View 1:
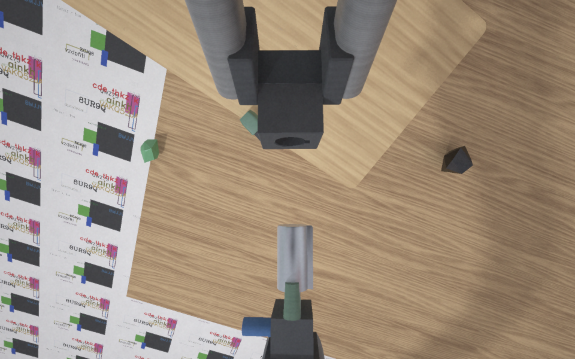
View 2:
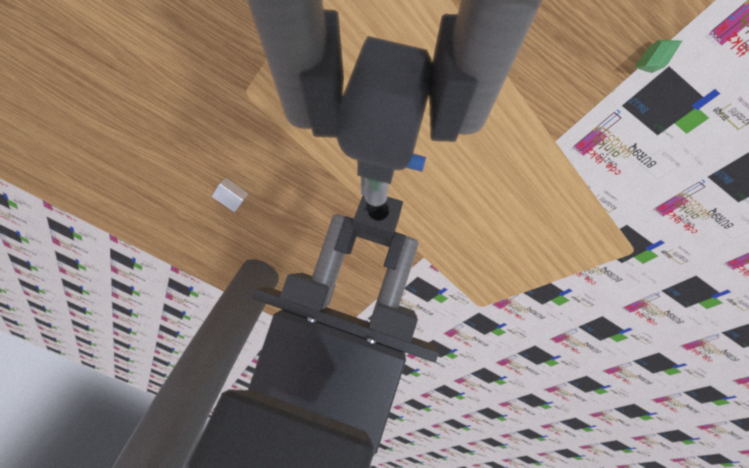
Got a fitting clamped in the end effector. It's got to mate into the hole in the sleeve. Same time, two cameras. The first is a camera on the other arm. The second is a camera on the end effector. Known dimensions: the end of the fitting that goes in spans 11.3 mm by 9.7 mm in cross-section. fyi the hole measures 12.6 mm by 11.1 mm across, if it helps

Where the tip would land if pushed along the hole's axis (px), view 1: [291, 137]
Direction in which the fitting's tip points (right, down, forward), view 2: [-0.05, 0.36, 0.93]
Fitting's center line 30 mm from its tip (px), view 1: [292, 322]
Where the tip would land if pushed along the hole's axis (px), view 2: [375, 218]
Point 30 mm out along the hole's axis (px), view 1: [291, 227]
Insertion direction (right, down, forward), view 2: [-0.01, 0.29, 0.96]
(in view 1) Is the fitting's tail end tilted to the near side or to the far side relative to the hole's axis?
Far side
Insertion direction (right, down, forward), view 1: [-0.01, -0.99, 0.16]
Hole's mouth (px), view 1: [290, 142]
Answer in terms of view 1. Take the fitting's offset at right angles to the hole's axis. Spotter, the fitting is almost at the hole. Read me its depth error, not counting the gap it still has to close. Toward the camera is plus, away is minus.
+5 mm
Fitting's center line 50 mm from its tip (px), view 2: [384, 116]
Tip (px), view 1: [292, 225]
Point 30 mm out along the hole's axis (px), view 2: [380, 185]
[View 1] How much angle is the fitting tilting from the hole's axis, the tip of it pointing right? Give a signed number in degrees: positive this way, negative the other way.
+1
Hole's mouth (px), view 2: [378, 210]
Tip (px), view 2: [375, 196]
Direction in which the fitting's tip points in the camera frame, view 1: [0.00, -1.00, 0.08]
